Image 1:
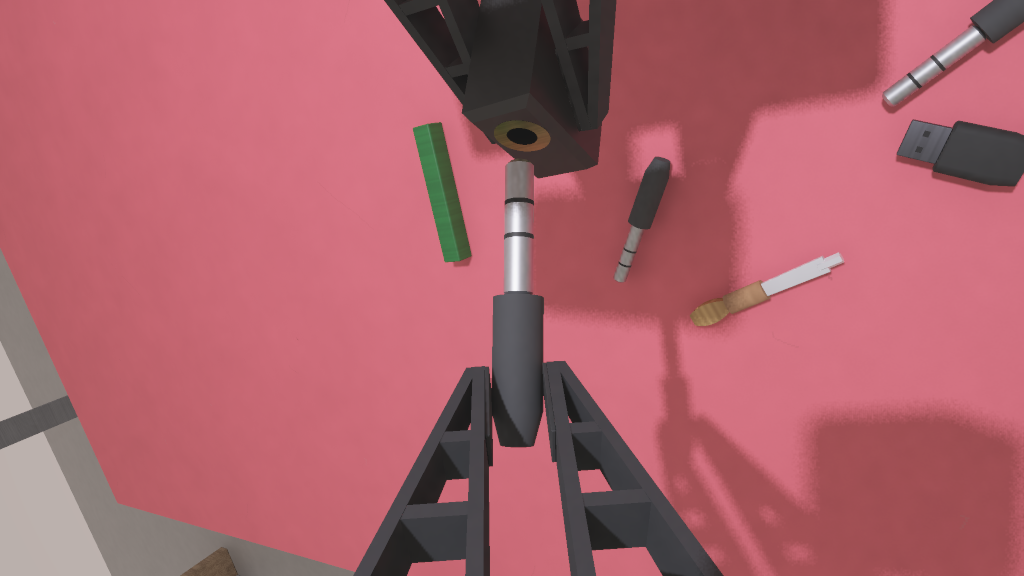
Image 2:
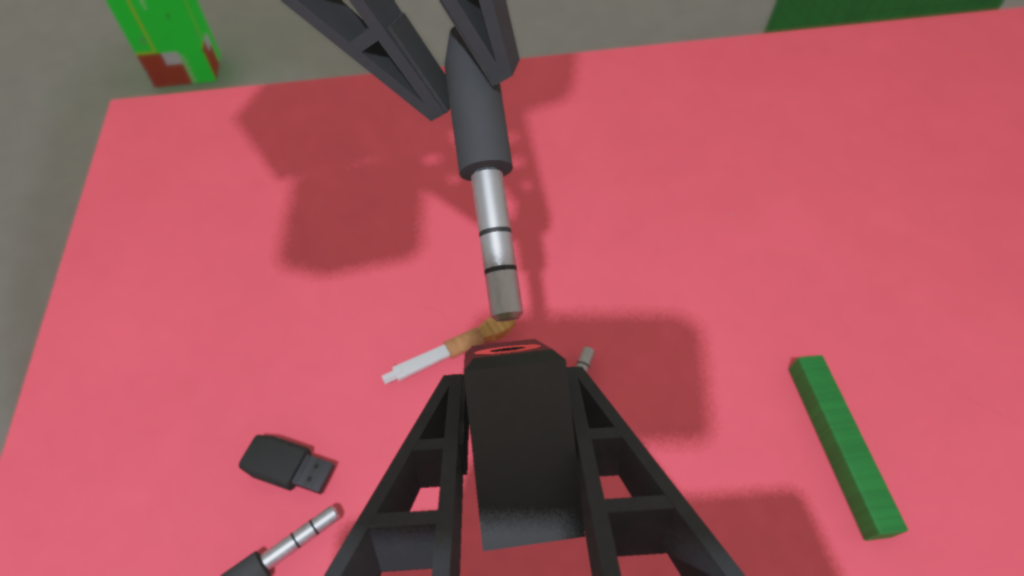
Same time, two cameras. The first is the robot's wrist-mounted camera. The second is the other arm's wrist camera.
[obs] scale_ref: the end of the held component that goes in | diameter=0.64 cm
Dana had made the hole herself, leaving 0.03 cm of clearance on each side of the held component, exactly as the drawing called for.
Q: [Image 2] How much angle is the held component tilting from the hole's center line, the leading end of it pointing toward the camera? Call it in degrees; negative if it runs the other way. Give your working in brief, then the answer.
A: If it were straight, the held component would be seen about 88° from end-on
It's seen about 97° from end-on
Its back end leans 97 - 88 = 9° away from the camera, so its leading end points toward the camera
=> 9
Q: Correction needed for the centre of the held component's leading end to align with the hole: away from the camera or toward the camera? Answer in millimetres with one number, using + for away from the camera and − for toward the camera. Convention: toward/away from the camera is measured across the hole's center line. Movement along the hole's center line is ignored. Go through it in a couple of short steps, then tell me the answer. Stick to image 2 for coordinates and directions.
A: Image 2: leading end at (507, 319), hole at (507, 349)
Image 1: leading end at (519, 162), hole at (522, 136)
Let g be the gap along the axis, d the offset away from image 2's camera, and s the offset to the right in image 2
s ≈ 0.6 mm
In image 2 it looks 5.6 mm out along the axis: 1.0 g + 0.09 d = 5.6
In image 1 it looks 0.3 mm across the axis (right is positive): 0.56 d - 0.83 s = 0.3
Solving: g = 5.5 mm, d = 1.4 mm
=> -1.4
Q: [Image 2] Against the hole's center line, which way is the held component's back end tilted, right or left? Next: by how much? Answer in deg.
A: left, 2 degrees
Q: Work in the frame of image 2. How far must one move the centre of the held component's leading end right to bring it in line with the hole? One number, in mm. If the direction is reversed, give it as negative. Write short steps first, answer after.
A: Leading end at (507, 319), hole at (507, 349)
Gap along the axis ≈ 5.5 mm
Pushed straight in, it lands at (510, 348)
Its miss has a component of 3.3 px right
Scale that way ≈ 5.29 px/mm
Offset = 3.3 / 5.29 = 0.6 mm
=> -0.6
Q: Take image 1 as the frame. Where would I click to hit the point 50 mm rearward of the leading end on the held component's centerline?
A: (517, 392)
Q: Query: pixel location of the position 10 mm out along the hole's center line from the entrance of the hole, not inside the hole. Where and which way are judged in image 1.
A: (516, 177)
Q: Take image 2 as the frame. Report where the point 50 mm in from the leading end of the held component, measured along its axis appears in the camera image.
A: (472, 79)
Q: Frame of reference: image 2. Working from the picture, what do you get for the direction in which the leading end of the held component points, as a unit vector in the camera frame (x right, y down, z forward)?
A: [0.14, 0.98, -0.17]
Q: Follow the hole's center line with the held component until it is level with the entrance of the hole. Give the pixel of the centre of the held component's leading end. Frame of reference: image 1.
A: (522, 140)
